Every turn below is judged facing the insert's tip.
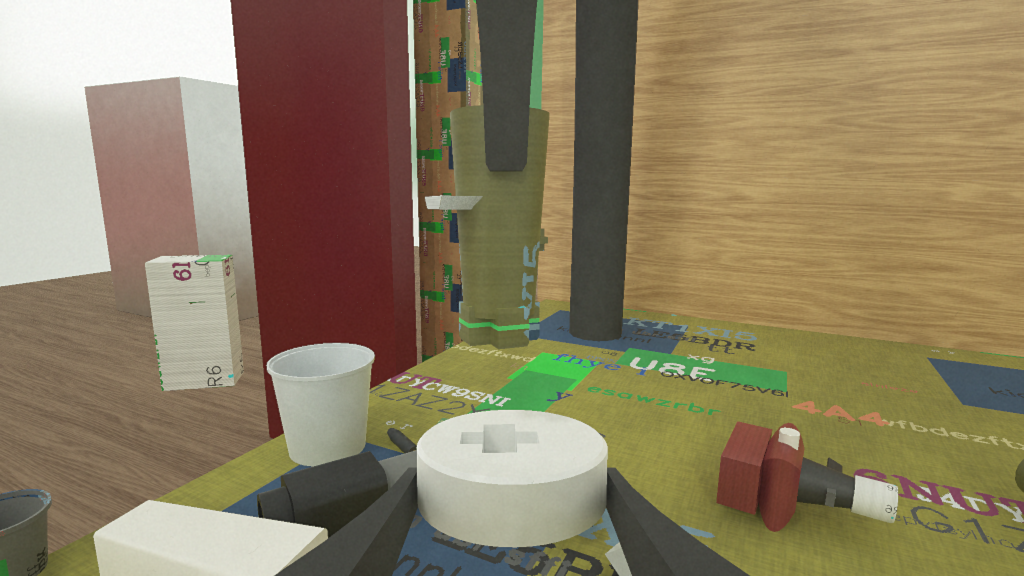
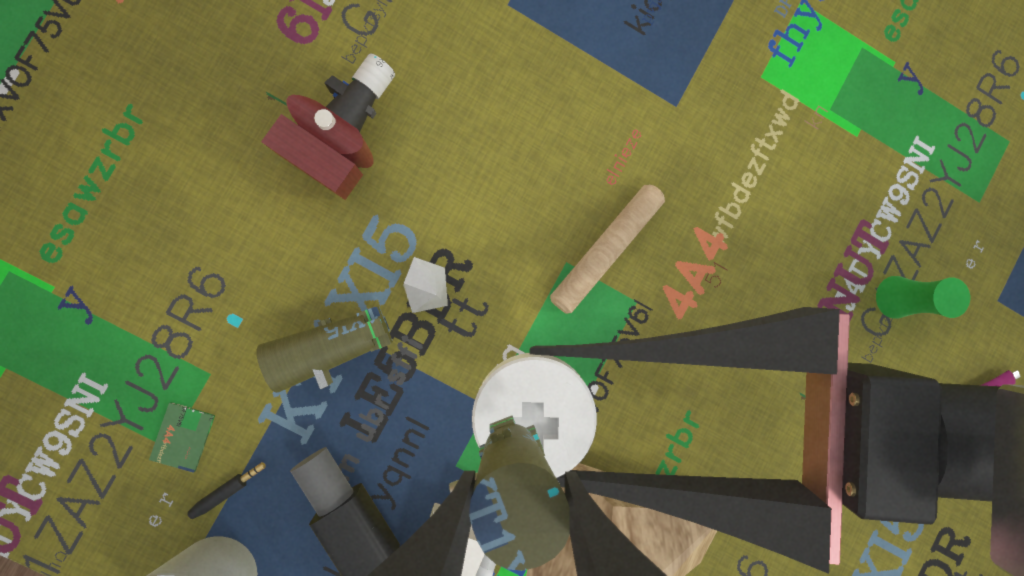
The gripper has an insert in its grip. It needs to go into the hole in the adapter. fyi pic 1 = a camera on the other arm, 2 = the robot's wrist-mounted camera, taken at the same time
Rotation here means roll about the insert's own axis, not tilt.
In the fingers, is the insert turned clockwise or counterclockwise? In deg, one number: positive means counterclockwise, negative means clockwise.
-21
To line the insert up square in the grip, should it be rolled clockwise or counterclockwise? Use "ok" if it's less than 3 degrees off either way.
counterclockwise
